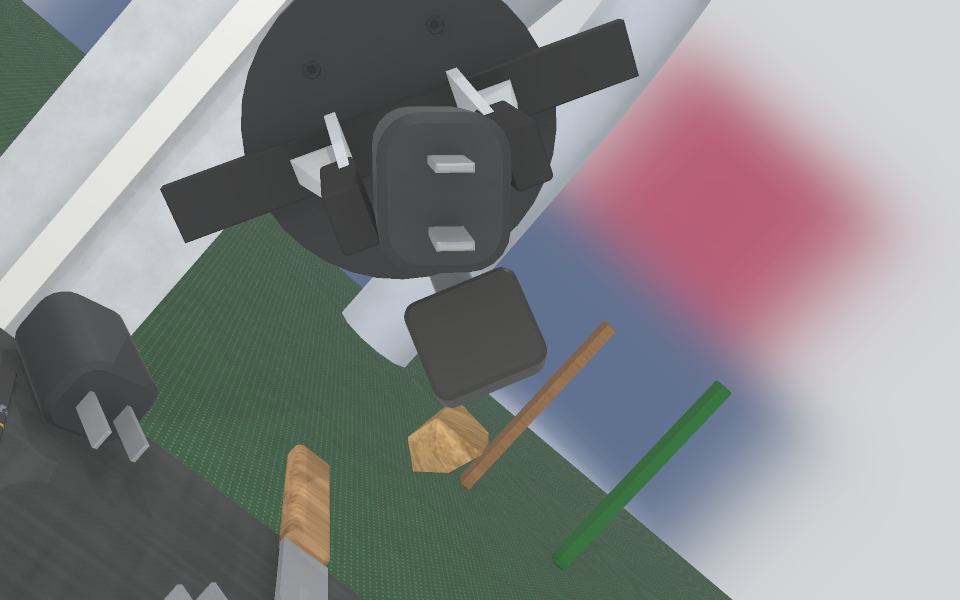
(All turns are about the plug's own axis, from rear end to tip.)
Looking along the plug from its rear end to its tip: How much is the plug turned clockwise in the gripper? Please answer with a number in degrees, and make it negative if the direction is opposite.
-20
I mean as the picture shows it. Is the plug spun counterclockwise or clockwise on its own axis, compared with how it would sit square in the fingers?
Clockwise
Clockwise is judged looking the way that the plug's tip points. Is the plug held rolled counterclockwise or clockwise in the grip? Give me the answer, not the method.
Counterclockwise
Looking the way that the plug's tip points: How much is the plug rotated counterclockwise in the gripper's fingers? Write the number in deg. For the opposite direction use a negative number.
20
